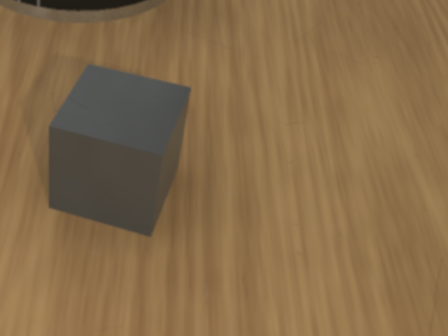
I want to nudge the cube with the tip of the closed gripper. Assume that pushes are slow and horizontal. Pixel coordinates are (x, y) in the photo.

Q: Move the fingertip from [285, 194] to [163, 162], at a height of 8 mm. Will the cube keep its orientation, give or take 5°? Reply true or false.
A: false
